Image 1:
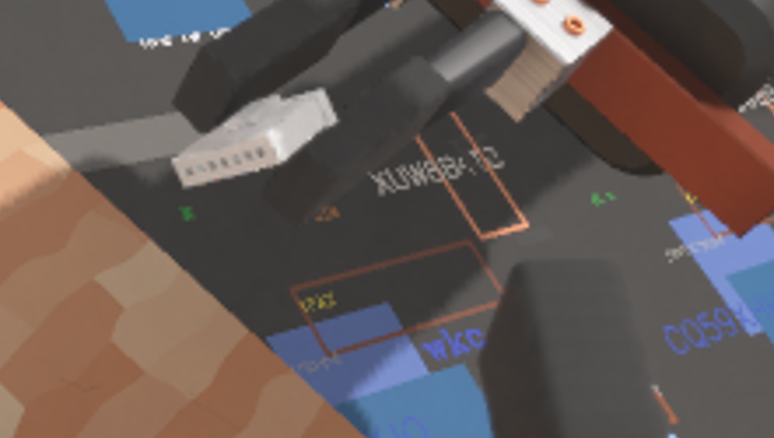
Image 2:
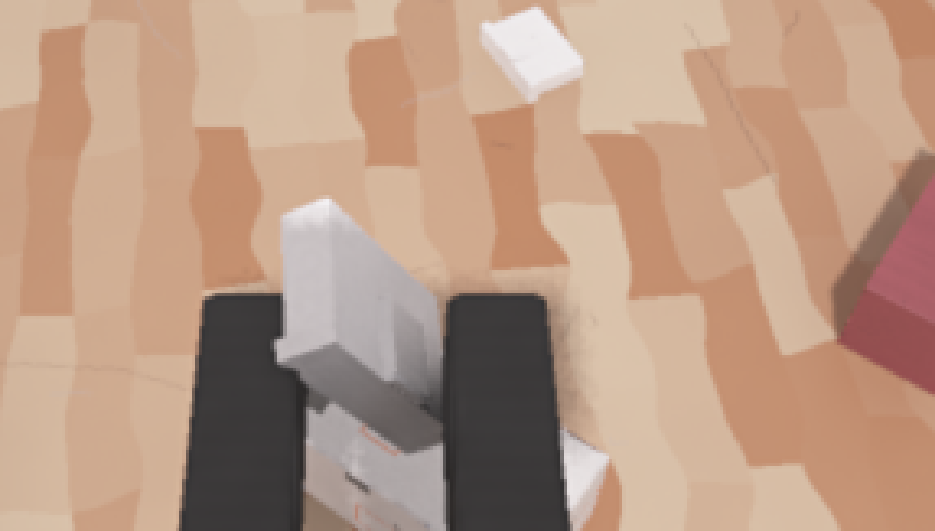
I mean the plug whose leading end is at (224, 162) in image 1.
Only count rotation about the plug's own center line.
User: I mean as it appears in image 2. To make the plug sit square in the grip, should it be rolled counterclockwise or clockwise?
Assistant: clockwise
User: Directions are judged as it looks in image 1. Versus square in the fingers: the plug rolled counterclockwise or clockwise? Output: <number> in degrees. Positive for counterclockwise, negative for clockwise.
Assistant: -30
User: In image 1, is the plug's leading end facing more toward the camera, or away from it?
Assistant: toward
